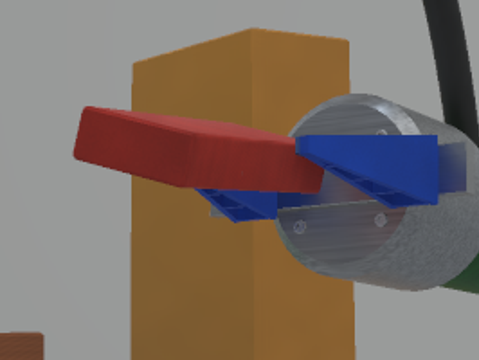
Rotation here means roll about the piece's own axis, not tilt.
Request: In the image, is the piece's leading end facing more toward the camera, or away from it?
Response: Toward

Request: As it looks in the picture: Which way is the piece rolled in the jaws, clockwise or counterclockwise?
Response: Clockwise
